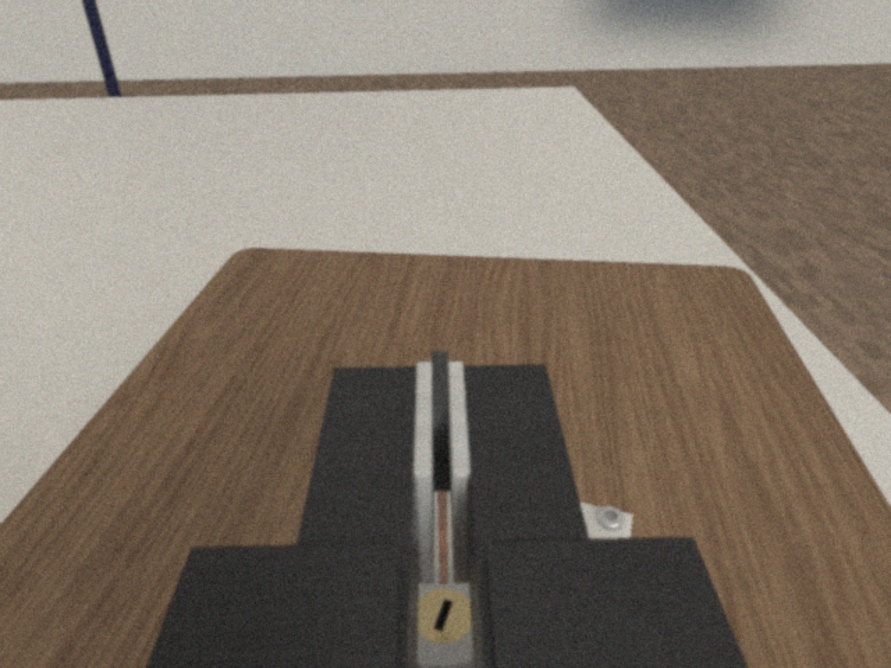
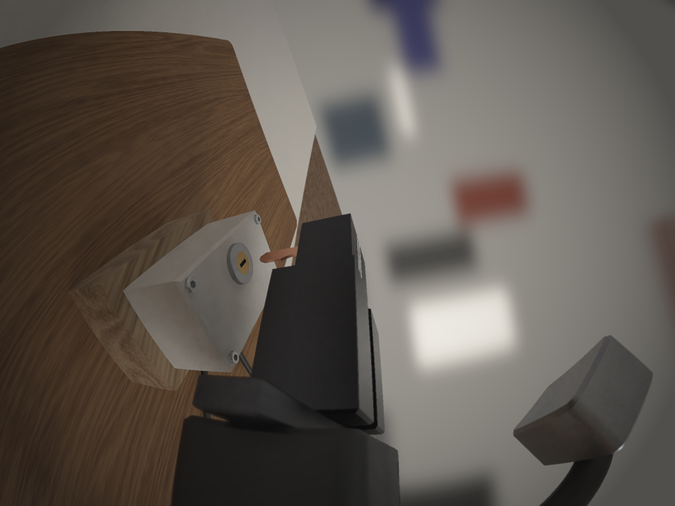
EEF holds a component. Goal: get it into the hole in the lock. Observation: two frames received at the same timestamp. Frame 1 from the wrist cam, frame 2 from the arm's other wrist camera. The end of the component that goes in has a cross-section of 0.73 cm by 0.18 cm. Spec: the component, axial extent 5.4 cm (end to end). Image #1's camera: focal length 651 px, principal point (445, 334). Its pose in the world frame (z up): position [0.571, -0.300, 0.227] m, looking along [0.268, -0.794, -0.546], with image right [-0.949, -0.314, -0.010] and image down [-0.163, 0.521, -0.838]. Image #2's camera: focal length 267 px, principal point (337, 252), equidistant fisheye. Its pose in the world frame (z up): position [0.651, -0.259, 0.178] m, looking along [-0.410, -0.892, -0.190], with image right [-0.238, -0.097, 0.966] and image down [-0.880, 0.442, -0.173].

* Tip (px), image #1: (443, 579)
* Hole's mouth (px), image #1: (443, 614)
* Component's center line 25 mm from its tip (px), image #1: (442, 495)
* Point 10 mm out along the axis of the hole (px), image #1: (442, 586)
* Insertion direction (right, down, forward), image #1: [0.01, 0.84, 0.55]
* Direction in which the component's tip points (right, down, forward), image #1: [0.01, 0.84, 0.55]
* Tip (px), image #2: (260, 259)
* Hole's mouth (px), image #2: (243, 263)
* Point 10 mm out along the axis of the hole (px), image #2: (258, 260)
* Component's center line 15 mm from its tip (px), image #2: (285, 254)
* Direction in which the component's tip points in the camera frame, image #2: [-0.97, 0.17, 0.19]
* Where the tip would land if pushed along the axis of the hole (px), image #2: (243, 262)
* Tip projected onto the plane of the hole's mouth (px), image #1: (444, 612)
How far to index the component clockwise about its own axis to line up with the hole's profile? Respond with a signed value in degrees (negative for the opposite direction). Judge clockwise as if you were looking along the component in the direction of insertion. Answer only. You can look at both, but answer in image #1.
19
